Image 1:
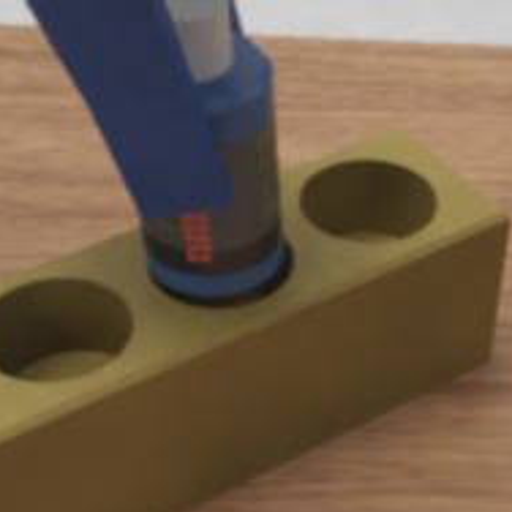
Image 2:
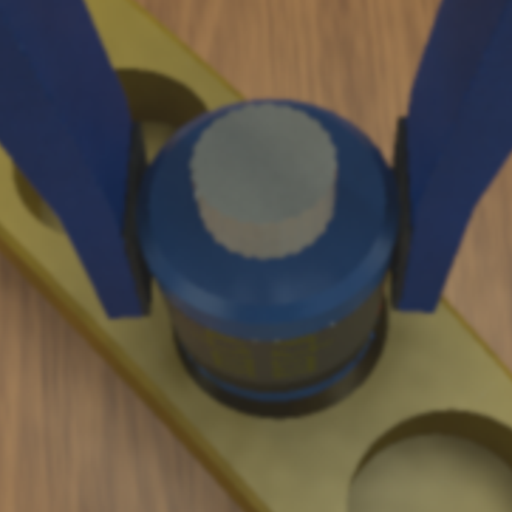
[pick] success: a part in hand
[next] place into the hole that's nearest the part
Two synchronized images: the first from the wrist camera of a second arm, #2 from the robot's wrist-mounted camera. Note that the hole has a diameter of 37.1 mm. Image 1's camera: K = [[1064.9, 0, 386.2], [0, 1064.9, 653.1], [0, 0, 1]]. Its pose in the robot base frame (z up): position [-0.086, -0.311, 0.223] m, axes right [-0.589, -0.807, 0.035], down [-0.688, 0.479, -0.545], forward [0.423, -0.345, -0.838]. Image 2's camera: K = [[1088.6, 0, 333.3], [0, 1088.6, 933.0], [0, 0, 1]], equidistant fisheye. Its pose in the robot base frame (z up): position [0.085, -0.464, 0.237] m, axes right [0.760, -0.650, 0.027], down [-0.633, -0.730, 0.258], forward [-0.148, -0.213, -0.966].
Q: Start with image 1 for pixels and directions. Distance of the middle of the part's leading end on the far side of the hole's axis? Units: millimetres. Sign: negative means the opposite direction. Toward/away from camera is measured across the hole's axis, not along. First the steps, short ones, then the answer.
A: Image 1: leading end at [215, 257], hole at [220, 260]
Image 2: leading end at [276, 310], hole at [280, 318]
Let g be the gap along the axis, d the offset away from image 1's camera, and s the offset to the right in image 1
s ≈ -1.3 mm
In image 1 it looks 0.7 mm out along the axis: 0.8 g + 0.6 d = 0.7
In image 2 it looks -0.5 mm across the axis (right is positive): 0.99 d + 0.16 s = -0.5
Solving: g = 1.1 mm, d = -0.3 mm
Final answer: -0.3
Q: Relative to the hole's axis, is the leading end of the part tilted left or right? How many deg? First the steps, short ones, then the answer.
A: Leading end at [215, 257]
50 mm back along its center line: [191, 54]
If it were straight, that would be at [191, 54]
The difference has a component of 0.2 px right
At about 4.78 px/mm, that's 0.2 / 4.78 = 0.0 mm
Its top leans asin(0.0 / 50) = 0° that way
Final answer: 0°
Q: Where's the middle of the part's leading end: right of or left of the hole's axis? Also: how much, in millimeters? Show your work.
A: Leading end at [215, 257], hole at [220, 260]
Gap along the axis ≈ 1.1 mm
Pushed straight in, it lands at [215, 261]
Its miss has a component of 5.2 px left
Scale that way ≈ 4.01 px/mm
Offset = 5.2 / 4.01 = 1.3 mm
Final answer: 1.3 mm left
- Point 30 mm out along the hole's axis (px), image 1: [208, 147]
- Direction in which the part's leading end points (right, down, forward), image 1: [-0.04, 0.54, 0.84]
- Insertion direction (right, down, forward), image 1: [-0.04, 0.54, 0.84]
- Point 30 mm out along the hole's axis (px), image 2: [275, 259]
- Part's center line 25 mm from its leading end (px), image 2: [272, 261]
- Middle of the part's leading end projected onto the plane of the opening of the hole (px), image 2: [276, 312]
